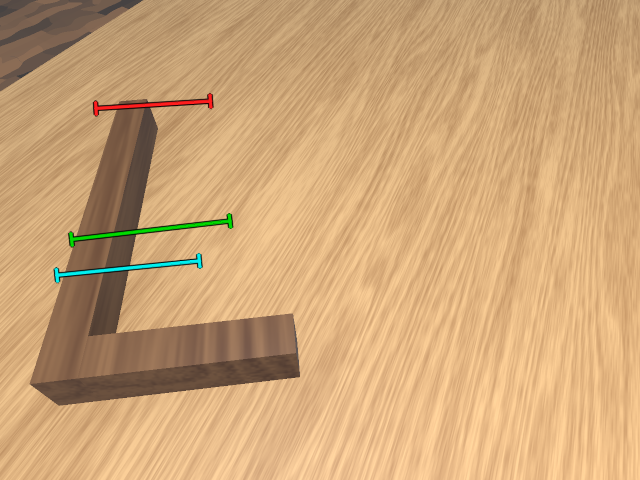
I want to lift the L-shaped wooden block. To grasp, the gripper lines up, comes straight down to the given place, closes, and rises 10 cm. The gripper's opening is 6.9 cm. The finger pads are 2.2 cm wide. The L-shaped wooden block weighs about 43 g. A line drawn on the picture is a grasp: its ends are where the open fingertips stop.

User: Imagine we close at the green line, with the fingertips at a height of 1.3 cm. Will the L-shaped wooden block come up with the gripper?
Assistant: Yes.
